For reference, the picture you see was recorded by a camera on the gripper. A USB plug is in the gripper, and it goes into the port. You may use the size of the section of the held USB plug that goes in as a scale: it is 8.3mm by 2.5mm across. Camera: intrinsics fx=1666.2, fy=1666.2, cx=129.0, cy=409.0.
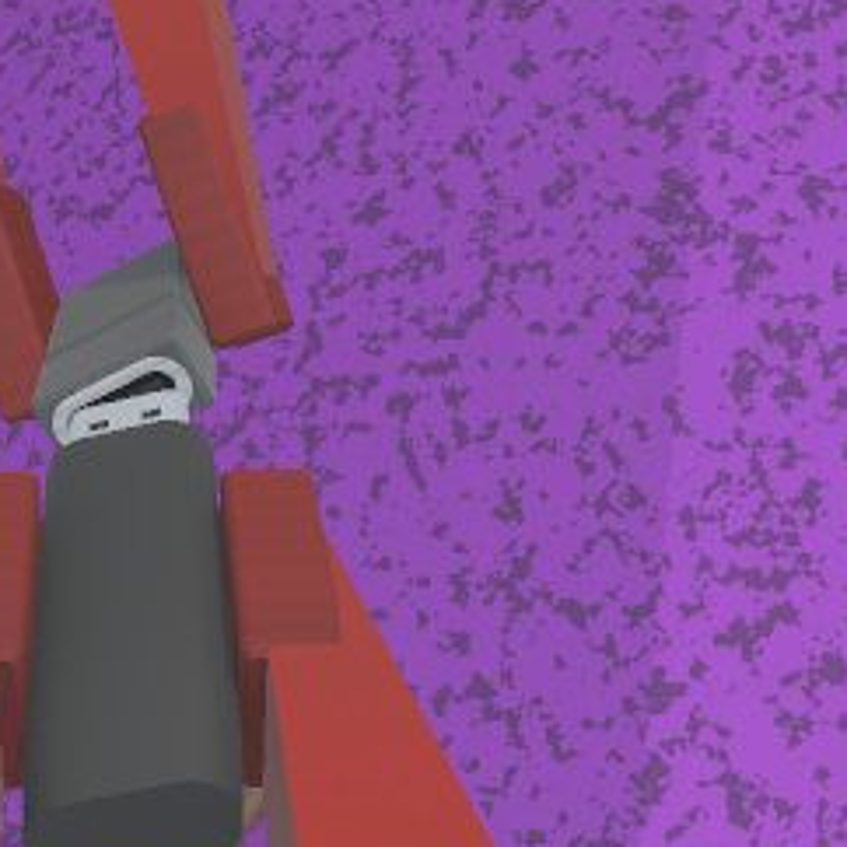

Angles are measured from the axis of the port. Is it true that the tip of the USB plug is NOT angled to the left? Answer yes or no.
no
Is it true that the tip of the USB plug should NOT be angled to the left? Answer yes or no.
yes
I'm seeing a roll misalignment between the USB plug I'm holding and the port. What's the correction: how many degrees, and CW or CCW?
16° CCW
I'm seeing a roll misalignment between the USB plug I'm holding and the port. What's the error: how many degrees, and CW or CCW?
16° CW
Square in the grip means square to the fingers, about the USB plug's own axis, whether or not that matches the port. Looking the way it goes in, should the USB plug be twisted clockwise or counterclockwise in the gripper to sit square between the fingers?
It should be twisted clockwise in the gripper.
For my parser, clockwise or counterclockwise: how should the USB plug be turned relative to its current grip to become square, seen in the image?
clockwise
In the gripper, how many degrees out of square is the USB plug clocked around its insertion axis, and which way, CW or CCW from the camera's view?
14° CCW
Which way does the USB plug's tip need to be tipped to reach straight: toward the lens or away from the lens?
Away from the lens, by 2°.
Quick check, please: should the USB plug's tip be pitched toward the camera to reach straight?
No
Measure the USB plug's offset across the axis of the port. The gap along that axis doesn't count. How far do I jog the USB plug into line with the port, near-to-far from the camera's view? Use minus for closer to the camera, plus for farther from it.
+2 mm
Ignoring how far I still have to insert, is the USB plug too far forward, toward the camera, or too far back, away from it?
It's too far forward.
